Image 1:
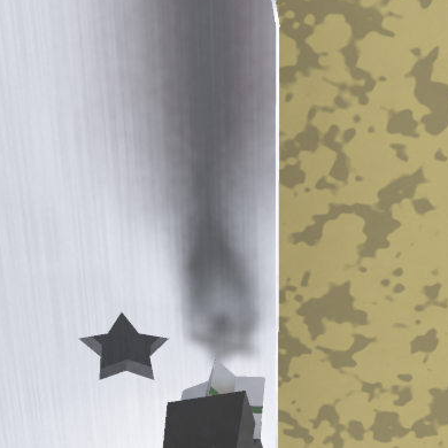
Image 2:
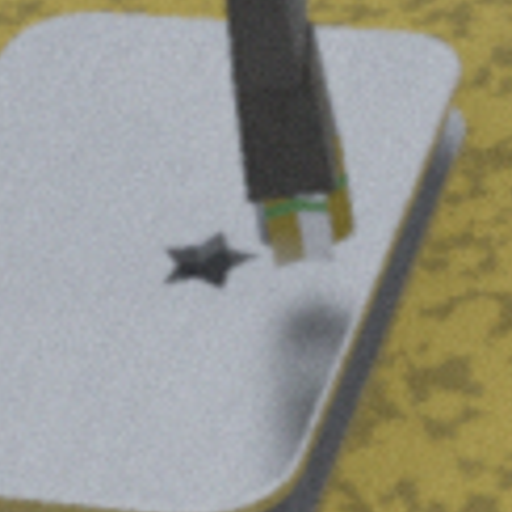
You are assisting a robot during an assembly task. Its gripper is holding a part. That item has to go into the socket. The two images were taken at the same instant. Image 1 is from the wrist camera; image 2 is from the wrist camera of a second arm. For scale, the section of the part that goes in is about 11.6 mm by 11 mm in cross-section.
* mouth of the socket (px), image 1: x=124, y=350
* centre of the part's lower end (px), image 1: x=227, y=393
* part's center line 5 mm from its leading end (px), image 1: x=224, y=416
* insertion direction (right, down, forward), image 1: [0.06, -0.48, 0.88]
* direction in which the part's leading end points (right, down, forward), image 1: [0.15, -0.39, 0.91]
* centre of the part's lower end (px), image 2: x=307, y=246
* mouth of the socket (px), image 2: x=206, y=261
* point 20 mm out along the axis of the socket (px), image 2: x=184, y=120
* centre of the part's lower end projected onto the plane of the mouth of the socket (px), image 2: x=312, y=285
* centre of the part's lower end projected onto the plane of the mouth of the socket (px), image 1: x=227, y=366
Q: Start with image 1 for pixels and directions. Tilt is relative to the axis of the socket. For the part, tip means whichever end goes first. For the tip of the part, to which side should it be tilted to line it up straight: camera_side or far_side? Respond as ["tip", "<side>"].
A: ["tip", "camera_side"]
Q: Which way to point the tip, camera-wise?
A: Toward the camera.
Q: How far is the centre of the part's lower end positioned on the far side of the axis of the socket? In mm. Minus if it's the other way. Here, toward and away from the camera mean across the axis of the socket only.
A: 2
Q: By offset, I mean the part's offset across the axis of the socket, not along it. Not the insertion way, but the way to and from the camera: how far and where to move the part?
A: 2 mm closer to the camera
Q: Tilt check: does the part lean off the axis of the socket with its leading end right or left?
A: right
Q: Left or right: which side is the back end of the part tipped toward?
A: Left
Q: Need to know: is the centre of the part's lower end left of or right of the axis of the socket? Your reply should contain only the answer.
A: right
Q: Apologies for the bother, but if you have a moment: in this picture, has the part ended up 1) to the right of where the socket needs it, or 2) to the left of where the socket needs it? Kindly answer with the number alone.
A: 1
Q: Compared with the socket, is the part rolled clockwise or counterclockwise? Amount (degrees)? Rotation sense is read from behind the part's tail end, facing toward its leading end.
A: 14° counterclockwise
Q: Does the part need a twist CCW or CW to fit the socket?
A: It needs a 14° twist CW.
